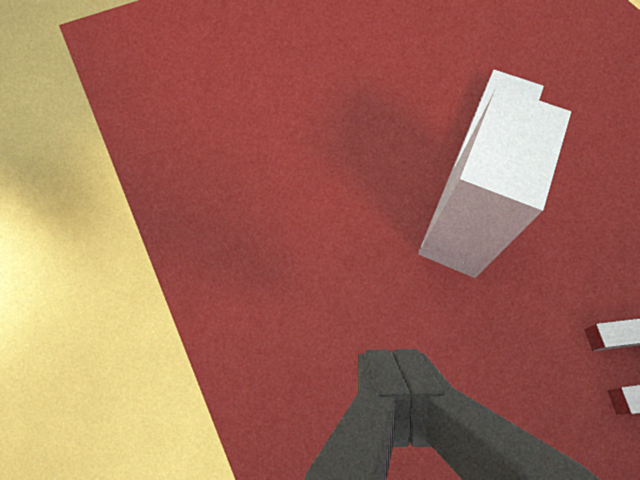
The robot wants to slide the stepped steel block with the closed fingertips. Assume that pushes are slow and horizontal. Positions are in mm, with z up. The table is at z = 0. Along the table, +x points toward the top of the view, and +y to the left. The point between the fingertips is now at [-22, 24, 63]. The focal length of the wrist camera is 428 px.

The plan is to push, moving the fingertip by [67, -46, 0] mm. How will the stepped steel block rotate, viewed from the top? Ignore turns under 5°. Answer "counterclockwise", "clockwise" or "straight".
straight
